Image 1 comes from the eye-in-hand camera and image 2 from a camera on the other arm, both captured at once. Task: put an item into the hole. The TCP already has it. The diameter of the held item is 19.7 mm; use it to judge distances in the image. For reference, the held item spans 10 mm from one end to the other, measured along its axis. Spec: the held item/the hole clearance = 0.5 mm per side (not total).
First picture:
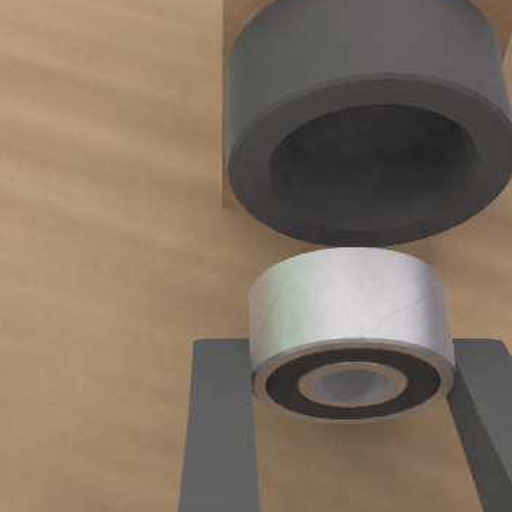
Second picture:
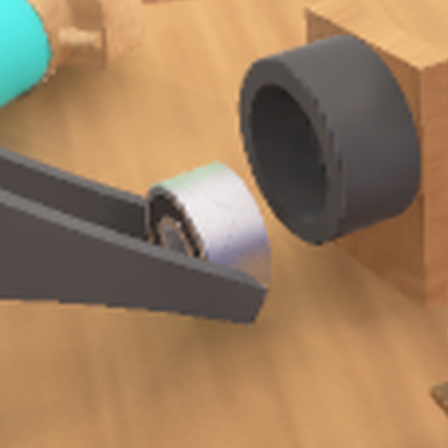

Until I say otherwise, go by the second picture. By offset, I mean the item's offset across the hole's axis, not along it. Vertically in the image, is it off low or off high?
Low
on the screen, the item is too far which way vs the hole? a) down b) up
a
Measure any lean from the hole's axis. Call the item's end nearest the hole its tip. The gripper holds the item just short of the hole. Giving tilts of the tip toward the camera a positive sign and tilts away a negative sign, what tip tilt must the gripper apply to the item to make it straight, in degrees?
-1.6°
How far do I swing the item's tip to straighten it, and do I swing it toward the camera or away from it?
1.6°, away from the camera
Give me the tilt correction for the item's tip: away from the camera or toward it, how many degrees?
Away from the camera, 1.6°
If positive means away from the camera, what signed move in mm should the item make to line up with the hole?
-7.2 mm
